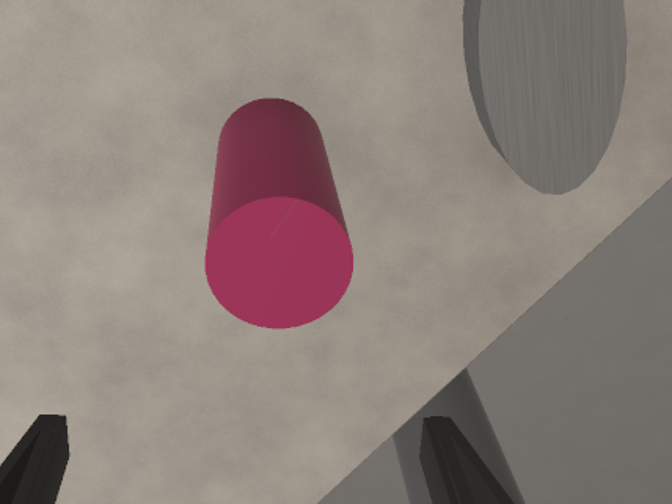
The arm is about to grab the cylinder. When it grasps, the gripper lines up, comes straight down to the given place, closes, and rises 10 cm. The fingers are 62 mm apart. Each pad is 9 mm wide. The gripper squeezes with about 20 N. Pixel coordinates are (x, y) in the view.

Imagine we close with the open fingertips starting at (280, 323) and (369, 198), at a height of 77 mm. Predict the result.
It slips out as the fingers close.
